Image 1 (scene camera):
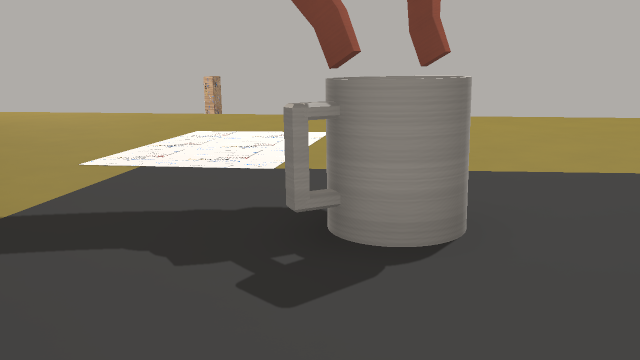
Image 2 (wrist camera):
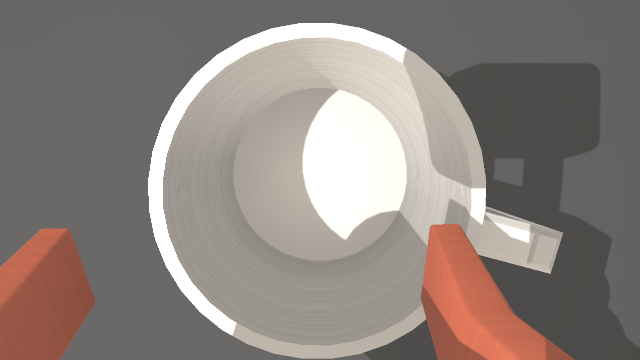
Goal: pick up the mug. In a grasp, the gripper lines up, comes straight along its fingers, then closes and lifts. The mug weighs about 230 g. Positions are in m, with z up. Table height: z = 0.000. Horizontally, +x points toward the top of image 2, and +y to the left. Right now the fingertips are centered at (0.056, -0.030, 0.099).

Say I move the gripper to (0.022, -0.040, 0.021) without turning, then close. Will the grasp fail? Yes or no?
Yes

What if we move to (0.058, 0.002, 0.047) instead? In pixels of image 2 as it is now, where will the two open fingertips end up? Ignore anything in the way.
(72, 222) and (294, 219)
